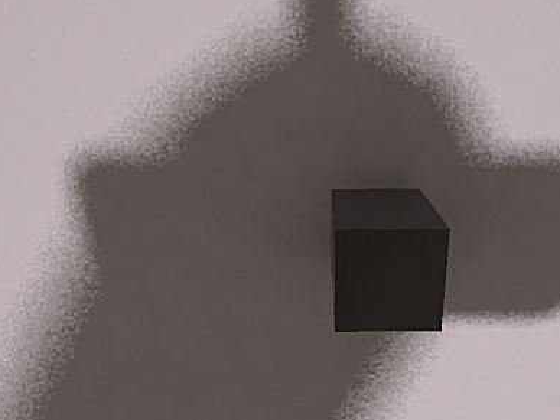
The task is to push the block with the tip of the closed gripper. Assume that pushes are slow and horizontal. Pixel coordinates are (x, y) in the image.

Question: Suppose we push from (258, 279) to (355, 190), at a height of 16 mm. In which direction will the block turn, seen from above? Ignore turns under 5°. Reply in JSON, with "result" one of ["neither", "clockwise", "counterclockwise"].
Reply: {"result": "clockwise"}
